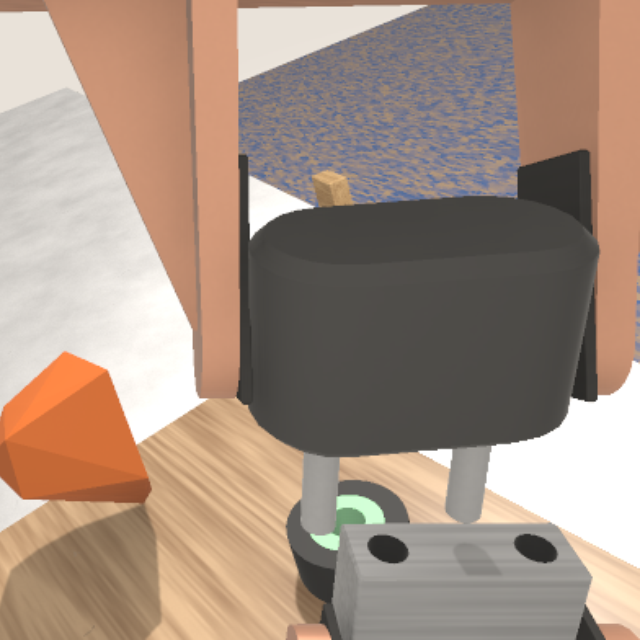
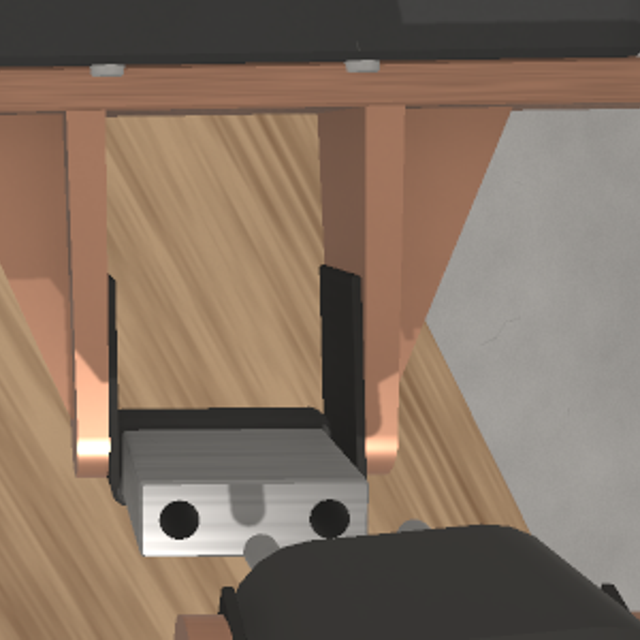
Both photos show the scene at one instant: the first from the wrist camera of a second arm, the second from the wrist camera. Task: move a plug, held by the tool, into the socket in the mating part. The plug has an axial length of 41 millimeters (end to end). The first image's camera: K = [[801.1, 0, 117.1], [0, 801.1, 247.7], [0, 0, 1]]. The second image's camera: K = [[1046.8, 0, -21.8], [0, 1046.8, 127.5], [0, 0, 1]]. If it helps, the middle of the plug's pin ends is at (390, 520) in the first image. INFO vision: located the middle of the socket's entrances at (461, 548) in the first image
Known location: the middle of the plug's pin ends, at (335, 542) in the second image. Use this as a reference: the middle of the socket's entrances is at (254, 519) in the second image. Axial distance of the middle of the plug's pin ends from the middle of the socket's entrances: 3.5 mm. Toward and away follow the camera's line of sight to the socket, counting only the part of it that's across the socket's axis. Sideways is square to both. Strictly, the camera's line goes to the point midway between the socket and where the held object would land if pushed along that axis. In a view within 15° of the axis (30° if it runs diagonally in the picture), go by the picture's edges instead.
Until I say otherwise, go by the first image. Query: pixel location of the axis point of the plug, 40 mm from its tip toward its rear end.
(418, 236)
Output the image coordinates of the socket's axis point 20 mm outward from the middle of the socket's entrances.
(486, 419)
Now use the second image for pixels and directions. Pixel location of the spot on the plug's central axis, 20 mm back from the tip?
(405, 627)
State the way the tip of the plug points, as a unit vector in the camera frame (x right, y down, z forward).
[-0.02, -0.05, 1.00]
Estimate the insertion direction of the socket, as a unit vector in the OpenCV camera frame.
[0.02, -0.07, 1.00]
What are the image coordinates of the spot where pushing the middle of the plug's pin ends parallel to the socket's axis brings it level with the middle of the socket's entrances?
(327, 529)
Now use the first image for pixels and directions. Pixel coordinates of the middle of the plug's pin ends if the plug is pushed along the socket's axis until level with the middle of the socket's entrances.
(387, 540)
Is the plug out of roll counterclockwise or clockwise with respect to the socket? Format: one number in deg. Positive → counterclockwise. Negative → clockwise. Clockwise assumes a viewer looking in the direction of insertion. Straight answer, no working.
+4.0
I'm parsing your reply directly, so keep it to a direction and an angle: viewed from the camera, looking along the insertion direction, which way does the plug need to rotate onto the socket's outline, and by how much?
clockwise 4.0°
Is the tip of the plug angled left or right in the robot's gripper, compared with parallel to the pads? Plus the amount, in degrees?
Right, 2.3°
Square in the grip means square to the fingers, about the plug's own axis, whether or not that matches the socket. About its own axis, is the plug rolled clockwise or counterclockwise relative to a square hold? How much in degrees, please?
Counterclockwise, 4.0°
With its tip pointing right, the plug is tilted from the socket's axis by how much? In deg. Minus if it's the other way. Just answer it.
+1.7
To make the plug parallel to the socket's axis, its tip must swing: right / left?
Left
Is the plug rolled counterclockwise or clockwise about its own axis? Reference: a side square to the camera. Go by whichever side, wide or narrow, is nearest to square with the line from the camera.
Counterclockwise
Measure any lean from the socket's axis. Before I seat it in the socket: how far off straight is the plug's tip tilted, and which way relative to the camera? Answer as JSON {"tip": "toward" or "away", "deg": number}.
{"tip": "away", "deg": 1.7}
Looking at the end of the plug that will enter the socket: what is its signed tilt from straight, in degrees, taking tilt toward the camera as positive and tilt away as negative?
-1.7°
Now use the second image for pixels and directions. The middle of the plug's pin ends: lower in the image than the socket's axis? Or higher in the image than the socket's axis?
Lower
